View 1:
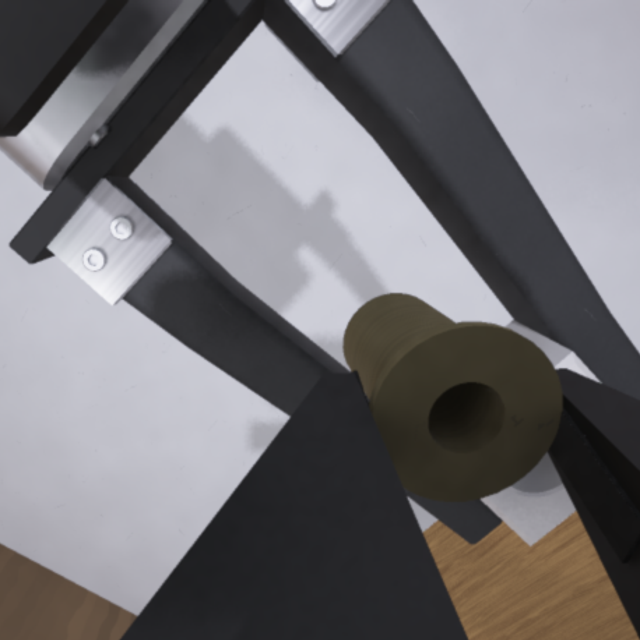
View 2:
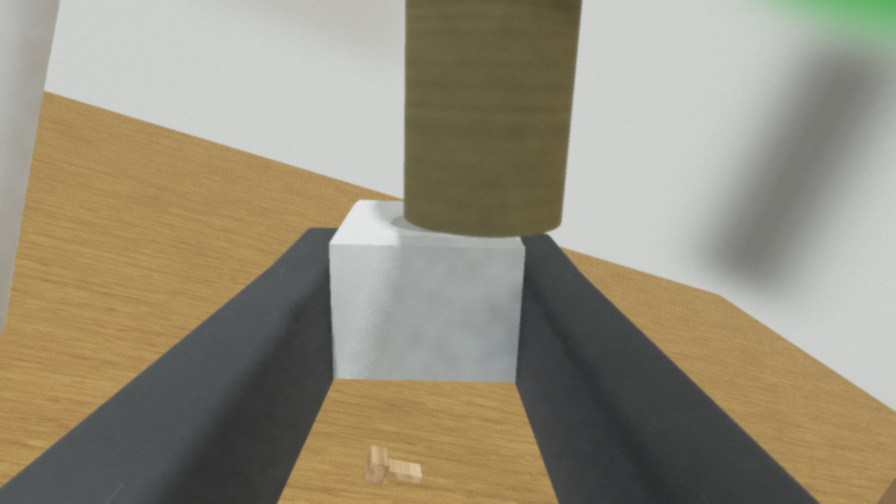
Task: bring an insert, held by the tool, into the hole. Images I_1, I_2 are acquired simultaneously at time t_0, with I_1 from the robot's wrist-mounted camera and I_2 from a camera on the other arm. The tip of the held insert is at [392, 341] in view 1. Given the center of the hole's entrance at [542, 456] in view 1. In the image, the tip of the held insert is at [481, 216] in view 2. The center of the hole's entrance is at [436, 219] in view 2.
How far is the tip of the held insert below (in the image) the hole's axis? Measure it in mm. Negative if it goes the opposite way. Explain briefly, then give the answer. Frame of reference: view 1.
Tip at [392, 341], hole at [542, 456]
Gap along the axis ≈ 12.0 mm
Pushed straight in, it lands at [375, 324]
Its miss has a component of 135.3 px up in the image
Scale that way ≈ 4.81 px/mm
Offset = 135.3 / 4.81 = 28.1 mm
Answer: -28.1
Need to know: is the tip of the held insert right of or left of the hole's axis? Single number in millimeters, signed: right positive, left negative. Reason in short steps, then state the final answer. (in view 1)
Tip at [392, 341], hole at [542, 456]
Gap along the axis ≈ 12.0 mm
Pushed straight in, it lands at [375, 324]
Its miss has a component of 184.7 px left
Scale that way ≈ 5.07 px/mm
Offset = 184.7 / 5.07 = 36.4 mm
Answer: -36.4
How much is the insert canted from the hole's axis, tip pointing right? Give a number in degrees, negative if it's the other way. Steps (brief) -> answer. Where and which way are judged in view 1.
Tip at [392, 341]
30 mm back along its center line: [457, 409]
If it were straight, that would be at [457, 409]
The difference has a component of 0.0 px right
At about 8.08 px/mm, that's 0.0 / 8.08 = 0.0 mm
Its rear end leans asin(0.0 / 30) = 0° that way
Answer: 0
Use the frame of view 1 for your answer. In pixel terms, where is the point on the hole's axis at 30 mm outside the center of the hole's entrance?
[637, 543]
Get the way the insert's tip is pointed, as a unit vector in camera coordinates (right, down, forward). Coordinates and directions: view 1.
[-0.03, -0.33, 0.94]
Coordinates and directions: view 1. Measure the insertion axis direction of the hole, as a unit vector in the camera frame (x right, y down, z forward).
[-0.03, -0.33, 0.94]
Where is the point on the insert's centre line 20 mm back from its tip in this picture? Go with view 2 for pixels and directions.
[492, 14]
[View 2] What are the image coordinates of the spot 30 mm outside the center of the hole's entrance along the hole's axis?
[441, 52]
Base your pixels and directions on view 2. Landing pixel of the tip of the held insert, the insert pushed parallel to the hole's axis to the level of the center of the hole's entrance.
[476, 319]
